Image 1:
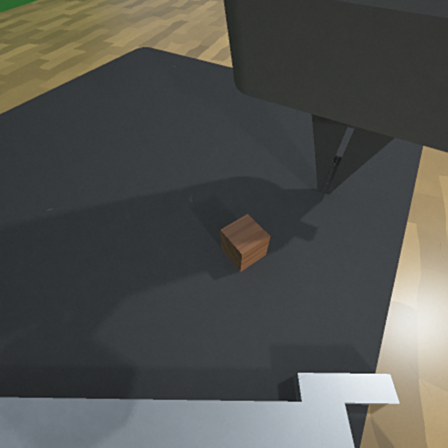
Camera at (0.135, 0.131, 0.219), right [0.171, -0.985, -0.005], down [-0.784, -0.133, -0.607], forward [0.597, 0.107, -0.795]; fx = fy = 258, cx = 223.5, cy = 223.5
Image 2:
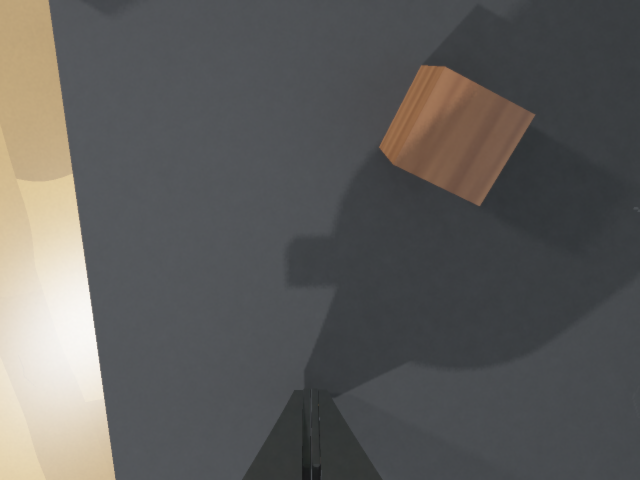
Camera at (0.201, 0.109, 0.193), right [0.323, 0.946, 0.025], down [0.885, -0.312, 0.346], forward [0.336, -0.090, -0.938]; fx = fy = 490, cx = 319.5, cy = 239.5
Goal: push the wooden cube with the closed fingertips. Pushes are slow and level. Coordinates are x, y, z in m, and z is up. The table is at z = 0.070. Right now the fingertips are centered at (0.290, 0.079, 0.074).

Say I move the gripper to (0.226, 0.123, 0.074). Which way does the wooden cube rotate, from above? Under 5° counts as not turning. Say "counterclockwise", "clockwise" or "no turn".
clockwise
